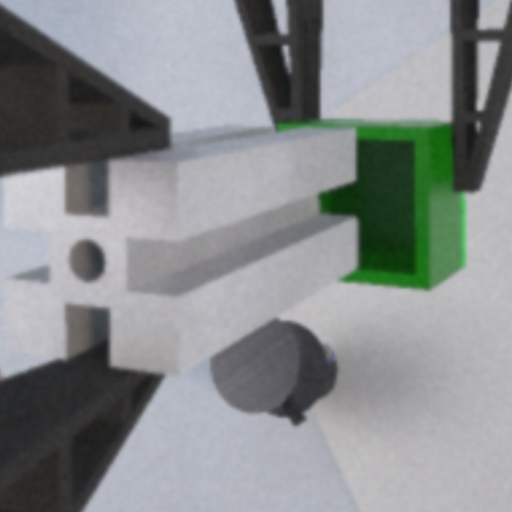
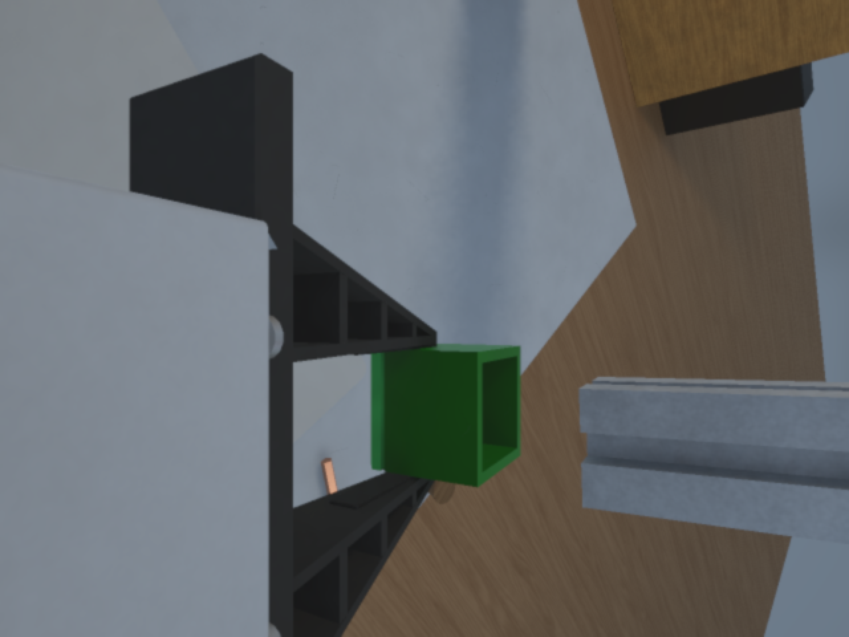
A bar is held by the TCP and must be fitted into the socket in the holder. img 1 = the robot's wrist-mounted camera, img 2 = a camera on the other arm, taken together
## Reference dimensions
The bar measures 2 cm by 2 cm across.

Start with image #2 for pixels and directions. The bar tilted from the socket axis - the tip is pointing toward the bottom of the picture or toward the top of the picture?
Down

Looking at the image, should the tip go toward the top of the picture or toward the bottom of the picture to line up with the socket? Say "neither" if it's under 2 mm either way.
Up

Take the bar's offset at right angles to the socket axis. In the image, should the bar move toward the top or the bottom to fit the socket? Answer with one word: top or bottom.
top

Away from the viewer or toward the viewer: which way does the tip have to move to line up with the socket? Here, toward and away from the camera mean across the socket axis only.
Away

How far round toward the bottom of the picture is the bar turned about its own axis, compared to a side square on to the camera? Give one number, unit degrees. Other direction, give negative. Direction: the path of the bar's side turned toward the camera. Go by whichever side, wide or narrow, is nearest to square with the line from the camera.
12
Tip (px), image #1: (290, 194)
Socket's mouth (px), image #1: (350, 203)
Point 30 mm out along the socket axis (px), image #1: (278, 227)
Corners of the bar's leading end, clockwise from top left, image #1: (227, 125), (355, 128), (356, 268), (228, 257)
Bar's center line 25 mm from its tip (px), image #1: (220, 217)
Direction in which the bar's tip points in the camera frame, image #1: [0.46, 0.01, 0.89]
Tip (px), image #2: (591, 435)
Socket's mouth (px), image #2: (501, 409)
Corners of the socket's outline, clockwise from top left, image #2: (482, 362), (517, 355), (517, 448), (482, 472)
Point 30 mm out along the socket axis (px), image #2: (658, 423)
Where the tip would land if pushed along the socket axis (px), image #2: (496, 425)
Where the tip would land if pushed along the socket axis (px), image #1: (333, 183)
